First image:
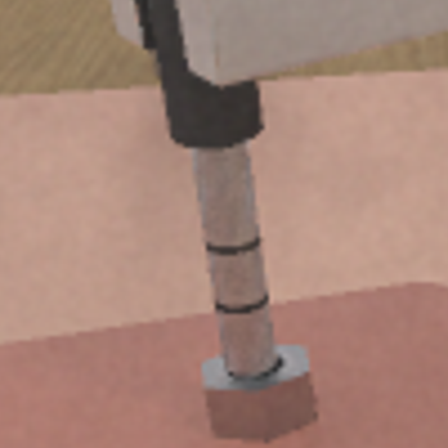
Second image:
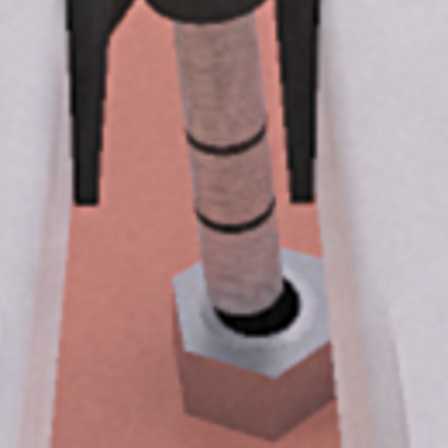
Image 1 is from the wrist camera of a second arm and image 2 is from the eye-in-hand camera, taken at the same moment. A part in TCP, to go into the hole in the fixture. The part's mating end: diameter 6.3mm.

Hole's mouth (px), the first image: (255, 366)
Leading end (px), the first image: (251, 368)
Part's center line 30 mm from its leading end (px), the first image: (216, 130)
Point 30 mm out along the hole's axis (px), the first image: (211, 123)
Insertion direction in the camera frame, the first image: [0.09, 0.86, 0.50]
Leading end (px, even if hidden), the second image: (245, 291)
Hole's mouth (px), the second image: (257, 303)
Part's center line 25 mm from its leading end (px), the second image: (215, 36)
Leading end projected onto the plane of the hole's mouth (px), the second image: (245, 295)
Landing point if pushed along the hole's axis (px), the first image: (252, 371)

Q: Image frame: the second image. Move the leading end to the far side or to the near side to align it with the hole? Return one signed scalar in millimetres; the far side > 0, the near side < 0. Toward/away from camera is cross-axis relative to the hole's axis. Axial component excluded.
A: -0.8

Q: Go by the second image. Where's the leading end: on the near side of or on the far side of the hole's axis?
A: Far side

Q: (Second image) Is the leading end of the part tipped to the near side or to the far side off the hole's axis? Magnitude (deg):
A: 0°

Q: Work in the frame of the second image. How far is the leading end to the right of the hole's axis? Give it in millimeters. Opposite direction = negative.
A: -1.0

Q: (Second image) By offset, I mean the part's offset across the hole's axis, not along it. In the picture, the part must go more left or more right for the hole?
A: More right

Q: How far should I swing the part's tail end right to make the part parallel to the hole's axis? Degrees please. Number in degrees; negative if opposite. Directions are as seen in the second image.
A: 5

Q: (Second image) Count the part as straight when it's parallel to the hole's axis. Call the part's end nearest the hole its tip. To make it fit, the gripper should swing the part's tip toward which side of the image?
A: Left
